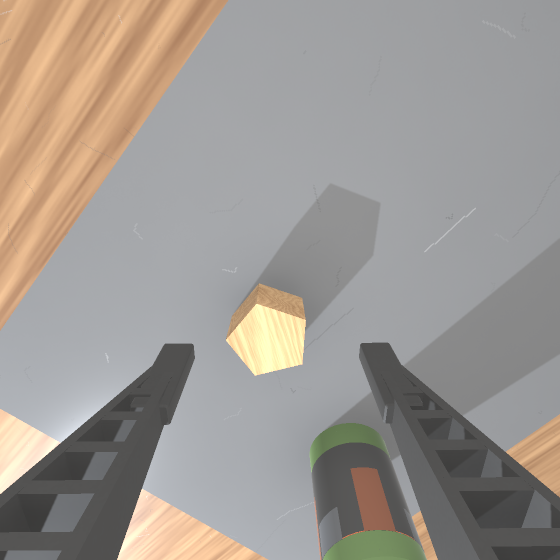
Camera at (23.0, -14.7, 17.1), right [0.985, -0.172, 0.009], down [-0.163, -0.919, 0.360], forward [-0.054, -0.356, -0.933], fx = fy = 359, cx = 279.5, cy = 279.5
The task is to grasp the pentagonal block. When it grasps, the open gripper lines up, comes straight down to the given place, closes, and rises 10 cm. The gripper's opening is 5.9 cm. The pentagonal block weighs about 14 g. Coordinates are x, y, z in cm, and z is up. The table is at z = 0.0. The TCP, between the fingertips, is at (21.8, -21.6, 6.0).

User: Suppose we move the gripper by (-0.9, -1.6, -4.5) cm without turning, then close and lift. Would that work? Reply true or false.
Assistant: true
